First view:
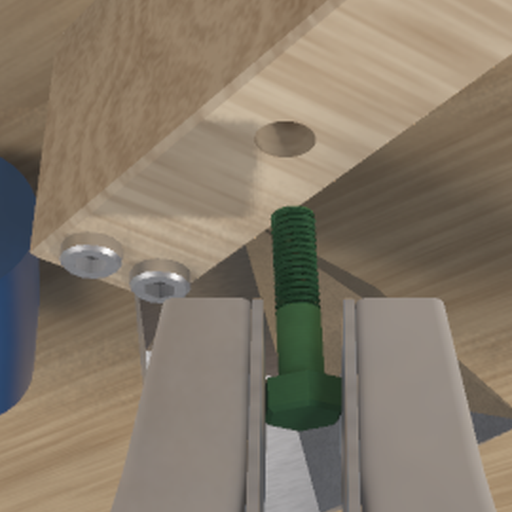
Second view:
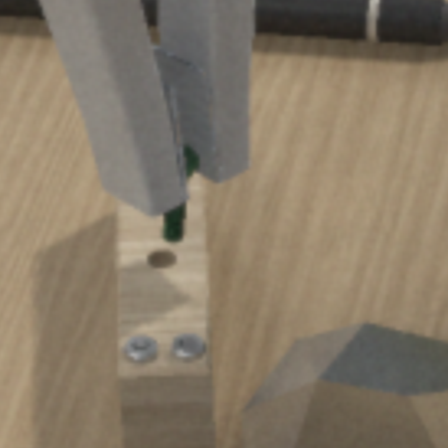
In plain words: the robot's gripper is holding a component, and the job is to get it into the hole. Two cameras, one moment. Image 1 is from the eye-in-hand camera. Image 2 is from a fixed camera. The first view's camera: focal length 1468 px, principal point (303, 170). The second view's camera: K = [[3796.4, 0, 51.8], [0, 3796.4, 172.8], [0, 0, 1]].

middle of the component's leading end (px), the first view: (292, 214)
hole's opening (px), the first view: (285, 139)
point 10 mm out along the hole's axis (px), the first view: (284, 234)
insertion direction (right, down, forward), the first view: [0.00, -0.82, 0.57]
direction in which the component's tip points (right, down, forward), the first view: [-0.05, -0.87, 0.48]
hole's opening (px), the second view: (161, 259)
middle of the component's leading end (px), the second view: (172, 236)
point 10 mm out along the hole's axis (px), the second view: (159, 214)
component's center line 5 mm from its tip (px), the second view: (174, 215)
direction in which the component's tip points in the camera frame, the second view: [-0.04, 0.78, 0.63]
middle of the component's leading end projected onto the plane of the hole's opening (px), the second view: (174, 264)
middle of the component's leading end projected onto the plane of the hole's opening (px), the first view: (293, 157)
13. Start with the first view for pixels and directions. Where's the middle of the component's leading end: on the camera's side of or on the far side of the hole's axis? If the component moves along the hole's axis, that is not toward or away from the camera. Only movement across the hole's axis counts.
far side
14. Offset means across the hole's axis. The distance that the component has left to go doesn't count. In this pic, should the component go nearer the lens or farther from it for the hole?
Nearer
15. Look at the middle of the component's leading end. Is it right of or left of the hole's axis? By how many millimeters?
0.7 mm right
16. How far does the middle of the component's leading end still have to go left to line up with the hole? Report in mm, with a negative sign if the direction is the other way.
0.7
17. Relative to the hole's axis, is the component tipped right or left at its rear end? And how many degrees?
3 degrees right
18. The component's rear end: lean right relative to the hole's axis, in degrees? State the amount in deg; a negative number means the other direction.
3
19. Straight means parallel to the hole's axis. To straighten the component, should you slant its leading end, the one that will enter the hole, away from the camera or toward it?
away
